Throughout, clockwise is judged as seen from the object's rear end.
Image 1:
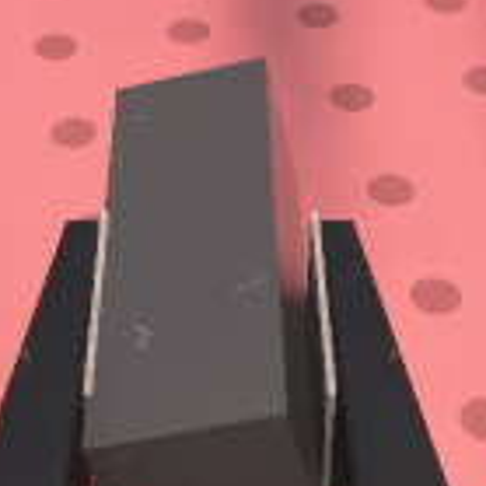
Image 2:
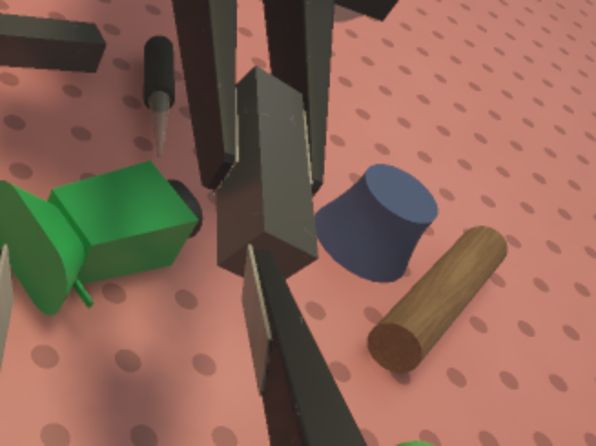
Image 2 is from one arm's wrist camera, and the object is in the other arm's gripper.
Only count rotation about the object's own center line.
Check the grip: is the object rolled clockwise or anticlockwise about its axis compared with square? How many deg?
14.1 degrees anticlockwise
